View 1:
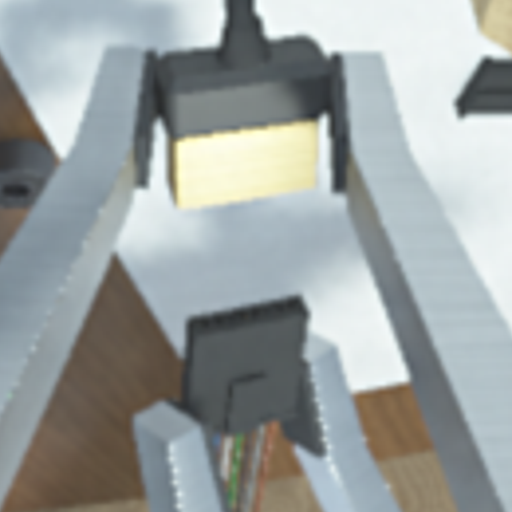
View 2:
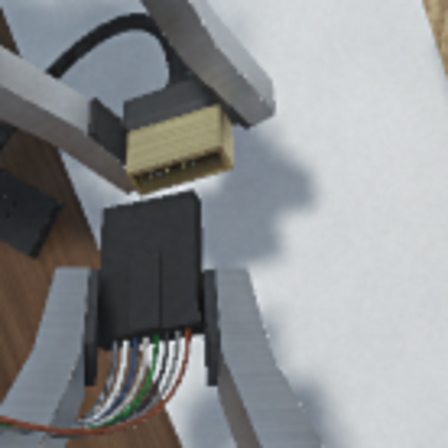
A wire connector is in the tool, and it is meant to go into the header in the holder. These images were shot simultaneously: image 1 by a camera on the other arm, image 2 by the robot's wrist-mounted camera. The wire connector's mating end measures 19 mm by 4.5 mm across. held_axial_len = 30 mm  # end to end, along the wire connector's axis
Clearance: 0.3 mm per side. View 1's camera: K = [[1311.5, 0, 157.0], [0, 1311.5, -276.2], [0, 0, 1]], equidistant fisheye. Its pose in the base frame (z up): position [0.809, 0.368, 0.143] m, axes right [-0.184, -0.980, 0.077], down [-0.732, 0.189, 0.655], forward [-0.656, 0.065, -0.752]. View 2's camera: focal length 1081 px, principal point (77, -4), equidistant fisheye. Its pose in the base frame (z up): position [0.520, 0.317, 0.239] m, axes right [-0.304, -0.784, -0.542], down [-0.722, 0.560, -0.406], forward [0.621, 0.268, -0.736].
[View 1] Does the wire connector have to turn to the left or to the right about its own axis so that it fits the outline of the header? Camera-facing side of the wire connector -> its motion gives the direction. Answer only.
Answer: left

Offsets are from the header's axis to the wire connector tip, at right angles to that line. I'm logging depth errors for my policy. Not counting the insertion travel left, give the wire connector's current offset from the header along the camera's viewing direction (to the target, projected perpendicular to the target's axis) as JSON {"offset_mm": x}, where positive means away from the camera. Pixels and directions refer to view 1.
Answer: {"offset_mm": -10.9}

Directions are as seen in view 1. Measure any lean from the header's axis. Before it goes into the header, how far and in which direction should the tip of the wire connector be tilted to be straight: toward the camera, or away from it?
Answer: 7° away from the camera

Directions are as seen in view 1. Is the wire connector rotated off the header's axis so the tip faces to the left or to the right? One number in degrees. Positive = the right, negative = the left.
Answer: 3

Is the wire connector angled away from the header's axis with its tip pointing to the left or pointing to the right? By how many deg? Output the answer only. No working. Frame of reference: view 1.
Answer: right, 3 degrees

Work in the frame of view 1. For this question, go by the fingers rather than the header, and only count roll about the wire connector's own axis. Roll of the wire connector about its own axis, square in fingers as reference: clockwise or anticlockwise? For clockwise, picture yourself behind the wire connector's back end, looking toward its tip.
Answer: anticlockwise

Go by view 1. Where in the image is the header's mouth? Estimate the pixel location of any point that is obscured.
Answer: (241, 183)

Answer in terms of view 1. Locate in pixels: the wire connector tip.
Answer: (249, 314)

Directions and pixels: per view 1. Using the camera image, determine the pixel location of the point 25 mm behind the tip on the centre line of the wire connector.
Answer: (237, 404)

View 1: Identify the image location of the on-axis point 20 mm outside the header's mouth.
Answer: (239, 277)

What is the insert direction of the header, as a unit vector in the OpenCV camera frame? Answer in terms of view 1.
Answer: [-0.02, -0.95, -0.31]

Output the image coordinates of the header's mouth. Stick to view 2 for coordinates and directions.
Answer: (179, 171)

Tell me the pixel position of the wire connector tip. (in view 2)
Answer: (151, 204)

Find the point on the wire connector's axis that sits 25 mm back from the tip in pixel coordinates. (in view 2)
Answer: (151, 315)

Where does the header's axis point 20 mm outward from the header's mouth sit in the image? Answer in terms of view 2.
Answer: (178, 242)

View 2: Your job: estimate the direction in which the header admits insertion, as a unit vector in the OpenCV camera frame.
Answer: [0.08, -0.60, 0.80]

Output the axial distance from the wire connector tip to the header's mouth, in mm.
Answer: 18.2 mm

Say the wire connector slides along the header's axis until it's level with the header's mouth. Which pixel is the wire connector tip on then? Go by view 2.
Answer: (153, 139)

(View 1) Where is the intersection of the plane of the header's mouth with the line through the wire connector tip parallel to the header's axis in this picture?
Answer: (251, 228)

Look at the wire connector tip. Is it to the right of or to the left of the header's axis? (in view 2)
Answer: left

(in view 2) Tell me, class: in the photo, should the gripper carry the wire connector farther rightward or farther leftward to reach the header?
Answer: It should carry it farther rightward.

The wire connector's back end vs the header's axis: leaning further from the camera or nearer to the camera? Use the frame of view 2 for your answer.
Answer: further

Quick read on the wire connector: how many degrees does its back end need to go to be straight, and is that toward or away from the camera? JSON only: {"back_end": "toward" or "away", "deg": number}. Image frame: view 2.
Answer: {"back_end": "toward", "deg": 7}
